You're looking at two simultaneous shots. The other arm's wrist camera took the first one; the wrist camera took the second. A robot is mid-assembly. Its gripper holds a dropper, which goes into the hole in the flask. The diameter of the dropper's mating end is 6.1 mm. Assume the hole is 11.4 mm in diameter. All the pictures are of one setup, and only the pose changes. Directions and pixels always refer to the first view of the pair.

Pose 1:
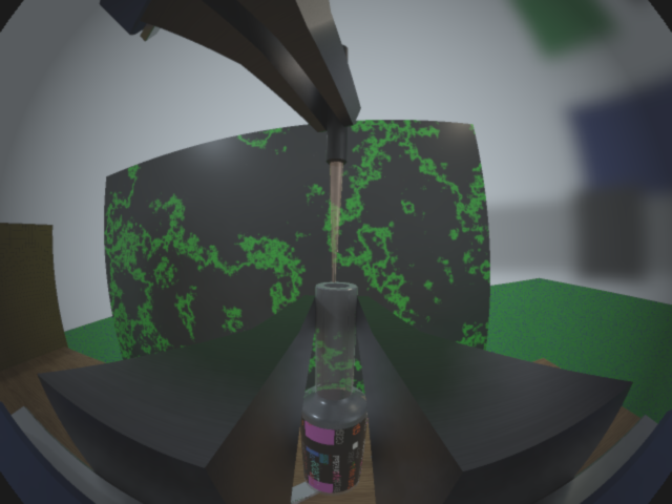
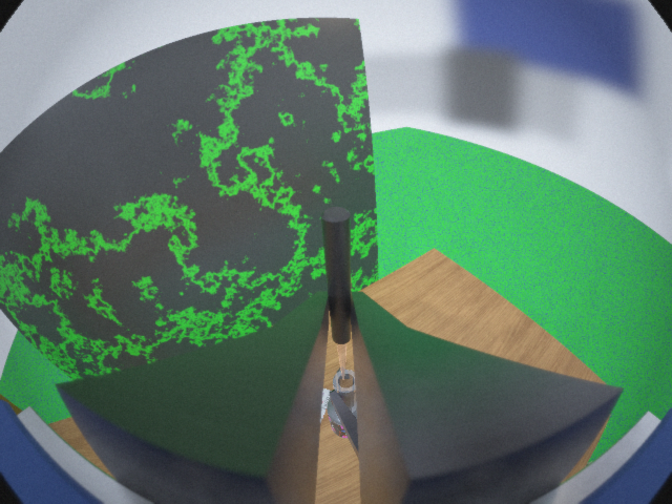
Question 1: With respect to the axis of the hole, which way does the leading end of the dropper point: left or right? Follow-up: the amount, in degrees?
0 degrees
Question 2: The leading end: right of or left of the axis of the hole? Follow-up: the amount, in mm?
1.3 mm left
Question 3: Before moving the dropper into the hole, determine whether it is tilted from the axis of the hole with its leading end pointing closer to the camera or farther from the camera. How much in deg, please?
0 degrees
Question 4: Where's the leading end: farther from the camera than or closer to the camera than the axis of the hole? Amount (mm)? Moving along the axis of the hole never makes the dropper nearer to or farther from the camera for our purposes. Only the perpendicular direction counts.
1.4 mm farther
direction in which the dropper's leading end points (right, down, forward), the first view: [-0.02, 1.00, 0.05]

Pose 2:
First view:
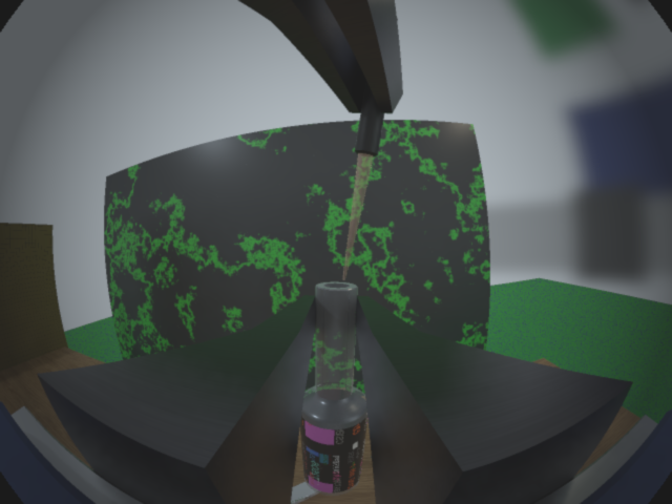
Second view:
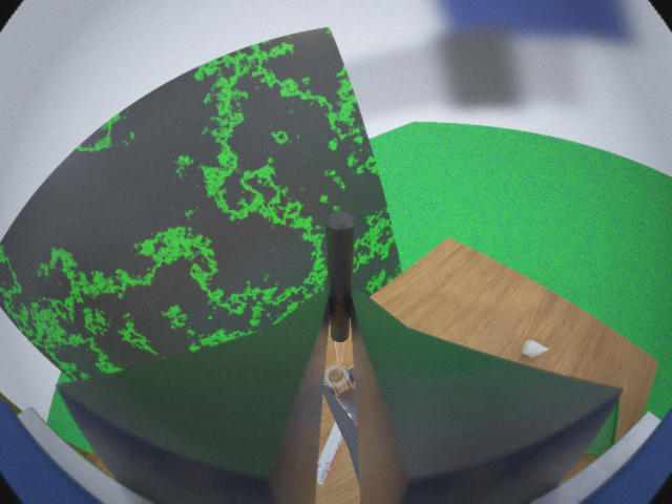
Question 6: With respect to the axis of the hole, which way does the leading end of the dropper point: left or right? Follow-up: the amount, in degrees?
8 degrees left
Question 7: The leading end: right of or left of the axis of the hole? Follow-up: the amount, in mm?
3.1 mm right
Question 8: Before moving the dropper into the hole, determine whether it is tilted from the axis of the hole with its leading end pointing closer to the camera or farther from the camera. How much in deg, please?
12 degrees farther
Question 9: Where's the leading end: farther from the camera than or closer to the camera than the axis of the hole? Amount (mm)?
1.1 mm closer
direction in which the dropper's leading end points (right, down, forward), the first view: [-0.16, 0.95, 0.26]

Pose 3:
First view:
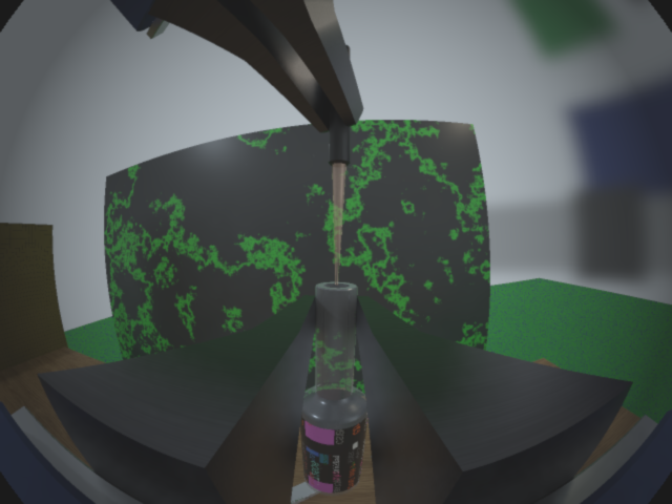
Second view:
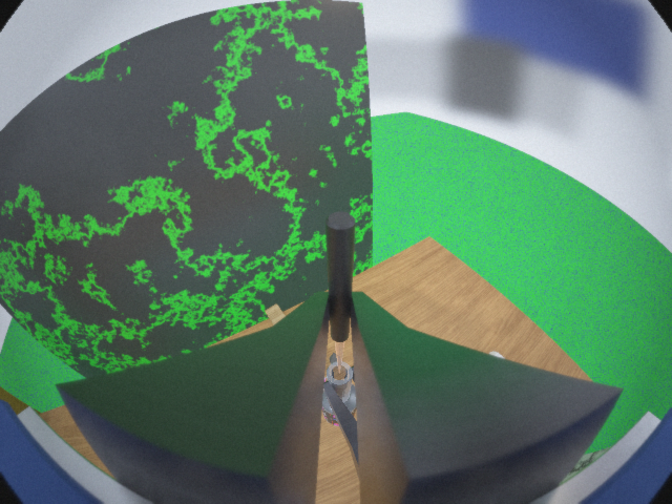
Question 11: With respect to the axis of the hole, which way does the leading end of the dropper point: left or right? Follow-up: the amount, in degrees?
0 degrees
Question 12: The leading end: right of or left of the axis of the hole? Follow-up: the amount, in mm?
0.0 mm
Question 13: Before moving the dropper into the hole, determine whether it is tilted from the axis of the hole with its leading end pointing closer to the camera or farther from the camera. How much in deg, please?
0 degrees
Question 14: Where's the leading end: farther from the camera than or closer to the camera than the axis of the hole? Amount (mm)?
0.0 mm
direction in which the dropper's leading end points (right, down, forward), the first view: [-0.02, 1.00, 0.05]

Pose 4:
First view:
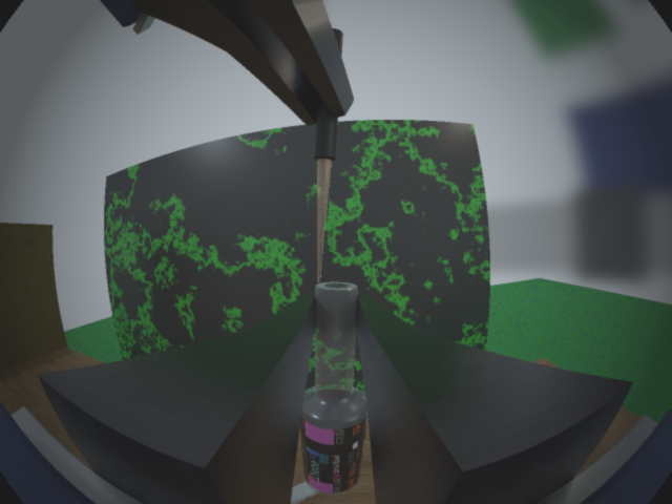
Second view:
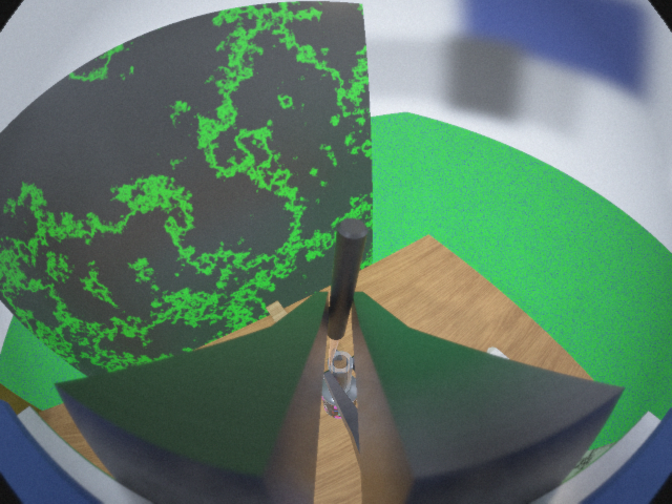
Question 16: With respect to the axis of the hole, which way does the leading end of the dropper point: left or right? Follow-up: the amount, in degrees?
2 degrees left
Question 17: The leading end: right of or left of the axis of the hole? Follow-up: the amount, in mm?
7.9 mm left
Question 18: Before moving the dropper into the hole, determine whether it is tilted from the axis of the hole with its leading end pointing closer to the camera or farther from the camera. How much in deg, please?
6 degrees farther
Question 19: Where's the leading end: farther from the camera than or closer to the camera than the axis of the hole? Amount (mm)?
1.3 mm farther
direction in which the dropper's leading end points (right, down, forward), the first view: [-0.05, 0.99, 0.16]

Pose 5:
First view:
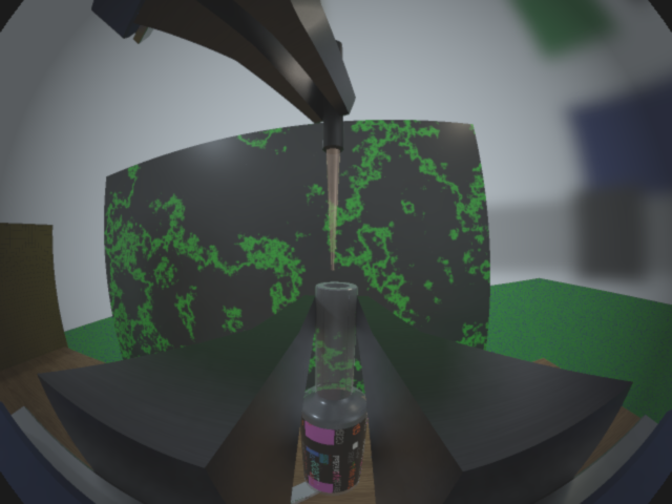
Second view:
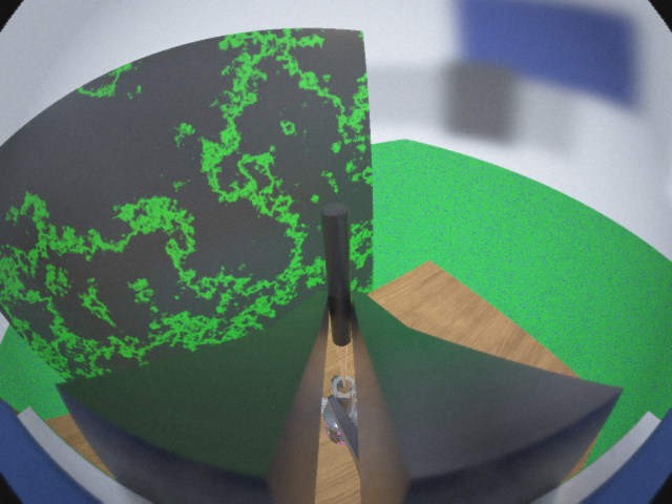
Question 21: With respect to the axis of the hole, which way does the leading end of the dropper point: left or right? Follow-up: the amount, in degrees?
1 degree right
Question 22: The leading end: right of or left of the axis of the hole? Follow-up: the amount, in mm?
1.8 mm left
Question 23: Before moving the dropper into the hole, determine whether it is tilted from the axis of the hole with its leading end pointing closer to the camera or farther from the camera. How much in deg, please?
3 degrees closer
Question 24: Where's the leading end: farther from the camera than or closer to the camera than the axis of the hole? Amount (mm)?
2.3 mm closer
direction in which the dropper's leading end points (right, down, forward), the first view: [0.00, 1.00, 0.00]
